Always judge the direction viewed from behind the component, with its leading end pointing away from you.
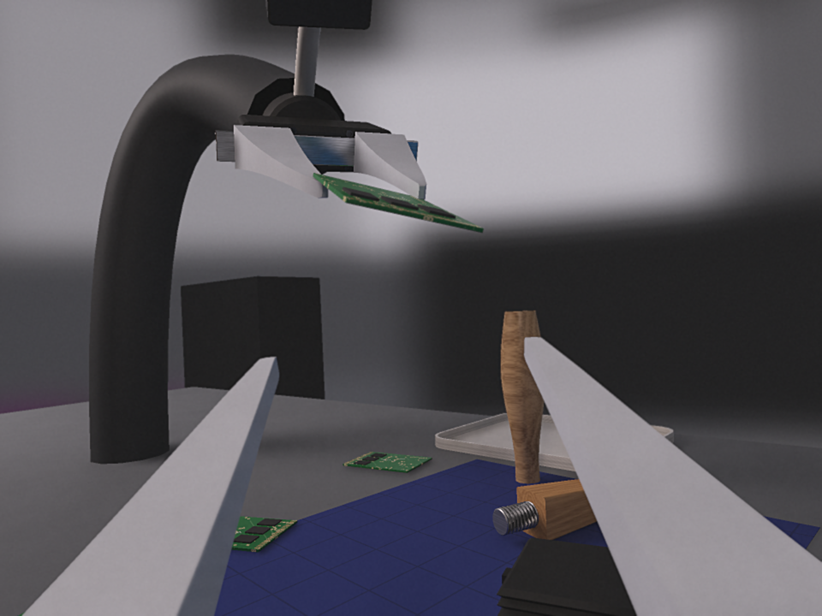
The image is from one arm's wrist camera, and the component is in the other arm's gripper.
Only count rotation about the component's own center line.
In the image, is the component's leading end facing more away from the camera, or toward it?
toward
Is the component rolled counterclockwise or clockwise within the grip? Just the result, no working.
counterclockwise
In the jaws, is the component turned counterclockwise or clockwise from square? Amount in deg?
counterclockwise, 11°
